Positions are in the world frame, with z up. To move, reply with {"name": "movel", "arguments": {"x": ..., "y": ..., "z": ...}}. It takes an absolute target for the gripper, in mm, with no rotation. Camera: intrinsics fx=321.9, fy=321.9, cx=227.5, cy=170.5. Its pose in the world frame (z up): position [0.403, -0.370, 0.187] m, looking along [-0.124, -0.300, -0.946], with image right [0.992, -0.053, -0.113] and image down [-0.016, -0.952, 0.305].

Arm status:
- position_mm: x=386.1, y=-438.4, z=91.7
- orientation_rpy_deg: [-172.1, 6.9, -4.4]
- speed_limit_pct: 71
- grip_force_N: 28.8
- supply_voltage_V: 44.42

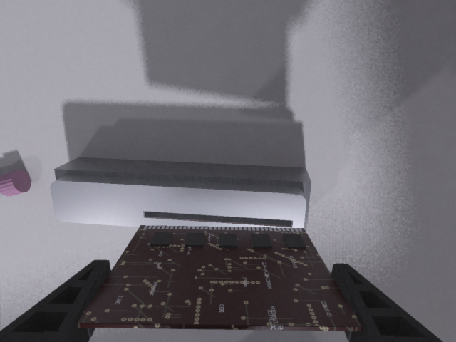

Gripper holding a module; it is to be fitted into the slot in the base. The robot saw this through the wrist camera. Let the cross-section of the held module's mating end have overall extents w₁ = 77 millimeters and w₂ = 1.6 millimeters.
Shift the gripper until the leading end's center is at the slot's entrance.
{"name": "movel", "arguments": {"x": 380.5, "y": -441.9, "z": 75.1}}
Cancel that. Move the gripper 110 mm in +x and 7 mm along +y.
{"name": "movel", "arguments": {"x": 496.1, "y": -431.4, "z": 91.7}}
